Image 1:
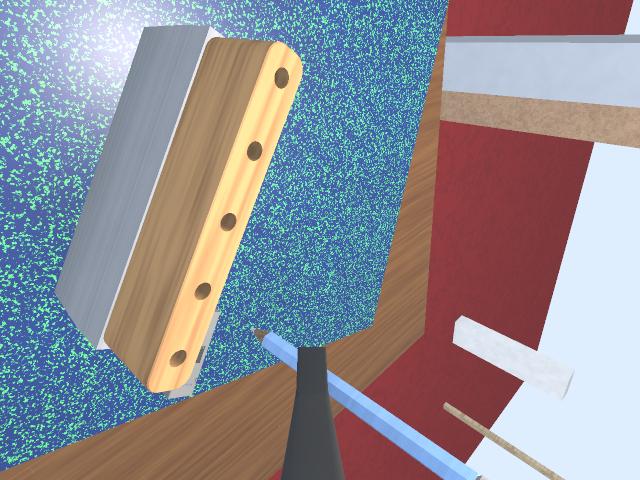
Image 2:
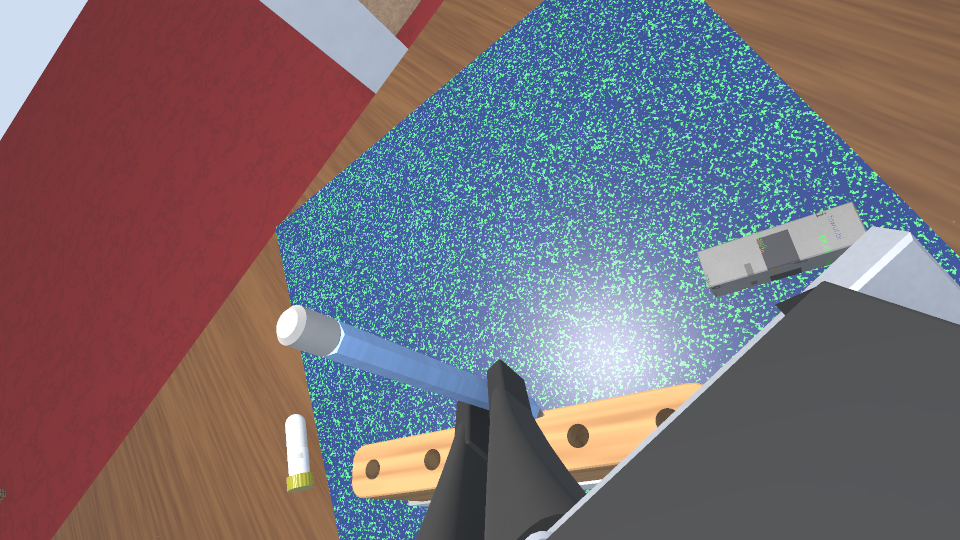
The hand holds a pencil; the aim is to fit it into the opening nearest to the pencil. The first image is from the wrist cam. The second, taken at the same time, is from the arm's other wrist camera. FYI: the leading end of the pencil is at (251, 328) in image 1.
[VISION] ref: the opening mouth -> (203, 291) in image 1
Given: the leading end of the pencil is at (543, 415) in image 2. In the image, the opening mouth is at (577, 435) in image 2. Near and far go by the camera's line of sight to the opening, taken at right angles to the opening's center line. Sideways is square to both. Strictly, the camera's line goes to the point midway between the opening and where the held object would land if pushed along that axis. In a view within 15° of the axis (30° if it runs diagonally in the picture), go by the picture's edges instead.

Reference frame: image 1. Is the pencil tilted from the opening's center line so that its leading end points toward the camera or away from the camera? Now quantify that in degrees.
0.0°
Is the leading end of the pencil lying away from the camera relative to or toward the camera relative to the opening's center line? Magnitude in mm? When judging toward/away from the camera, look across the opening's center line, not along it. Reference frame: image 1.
Away, 2.8 mm
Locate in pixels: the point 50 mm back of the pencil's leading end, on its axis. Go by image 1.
(350, 398)
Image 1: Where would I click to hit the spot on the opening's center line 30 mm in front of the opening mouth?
(246, 322)
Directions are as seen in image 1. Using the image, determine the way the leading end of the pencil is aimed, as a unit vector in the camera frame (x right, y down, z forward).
[-0.75, -0.34, 0.57]
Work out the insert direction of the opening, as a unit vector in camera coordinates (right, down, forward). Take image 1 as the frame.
[-0.75, -0.34, 0.57]
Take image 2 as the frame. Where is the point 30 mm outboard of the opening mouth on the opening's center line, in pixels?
(541, 423)
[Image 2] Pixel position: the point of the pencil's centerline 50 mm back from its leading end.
(455, 383)
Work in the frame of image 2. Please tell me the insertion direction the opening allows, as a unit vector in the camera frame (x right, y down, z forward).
[0.53, 0.36, 0.77]
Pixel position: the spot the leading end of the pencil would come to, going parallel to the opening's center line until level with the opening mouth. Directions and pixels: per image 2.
(581, 428)
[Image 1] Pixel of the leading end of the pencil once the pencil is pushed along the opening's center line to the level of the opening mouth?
(205, 295)
